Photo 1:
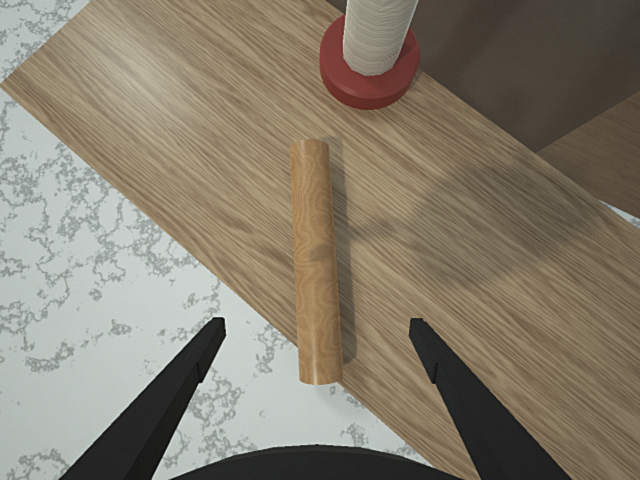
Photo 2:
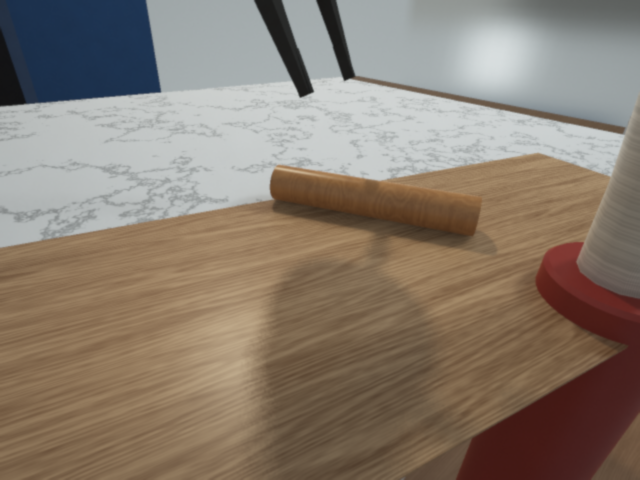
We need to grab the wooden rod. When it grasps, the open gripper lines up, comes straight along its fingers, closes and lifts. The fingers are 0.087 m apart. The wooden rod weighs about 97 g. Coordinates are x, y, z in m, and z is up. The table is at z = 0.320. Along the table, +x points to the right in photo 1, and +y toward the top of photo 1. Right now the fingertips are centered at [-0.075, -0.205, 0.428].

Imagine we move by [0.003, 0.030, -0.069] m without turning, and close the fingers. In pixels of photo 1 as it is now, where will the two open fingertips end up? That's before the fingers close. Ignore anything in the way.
[261, 269] and [381, 269]

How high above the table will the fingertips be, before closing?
0.039 m

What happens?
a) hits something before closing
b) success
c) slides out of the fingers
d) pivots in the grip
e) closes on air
e
